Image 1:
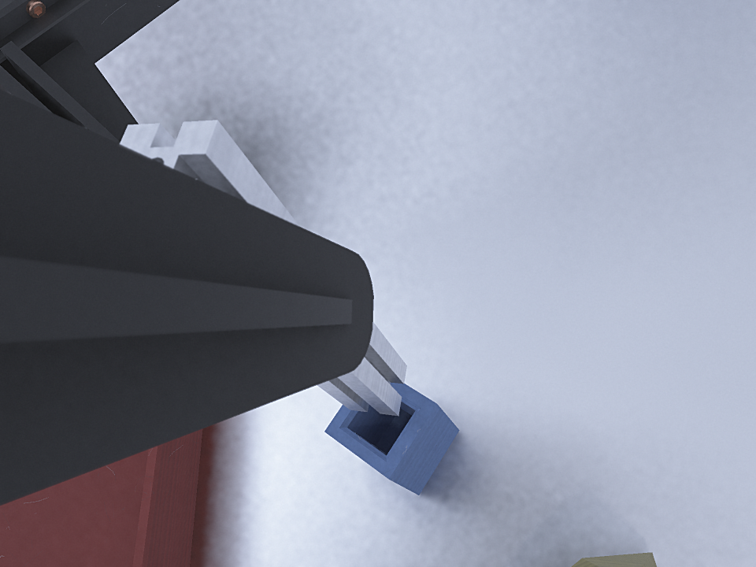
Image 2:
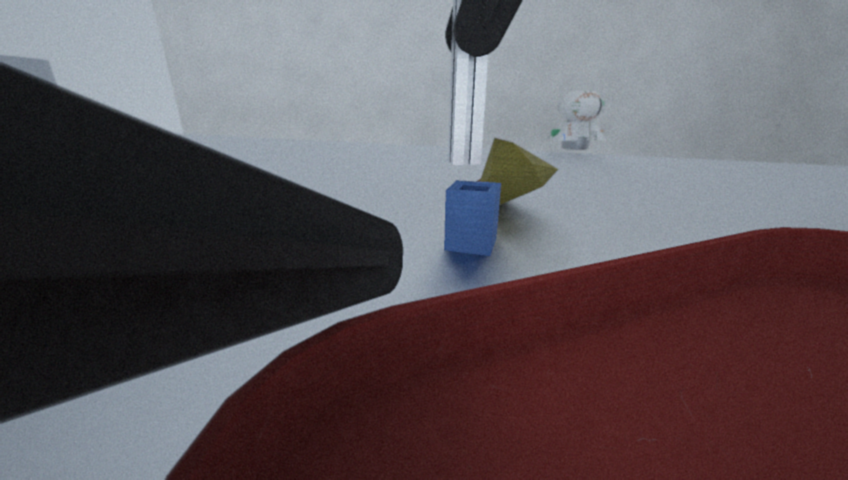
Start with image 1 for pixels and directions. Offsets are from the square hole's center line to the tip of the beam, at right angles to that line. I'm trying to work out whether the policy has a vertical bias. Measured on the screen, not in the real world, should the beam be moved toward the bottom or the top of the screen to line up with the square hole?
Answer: Bottom

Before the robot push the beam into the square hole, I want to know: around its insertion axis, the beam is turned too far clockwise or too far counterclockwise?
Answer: Too far counterclockwise

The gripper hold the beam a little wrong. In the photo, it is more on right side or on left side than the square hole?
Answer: Right side

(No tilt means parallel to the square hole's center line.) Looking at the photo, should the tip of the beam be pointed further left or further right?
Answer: It should be pointed further right.

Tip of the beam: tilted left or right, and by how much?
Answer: Left by 2°

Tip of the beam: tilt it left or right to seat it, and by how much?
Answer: Right by 2°
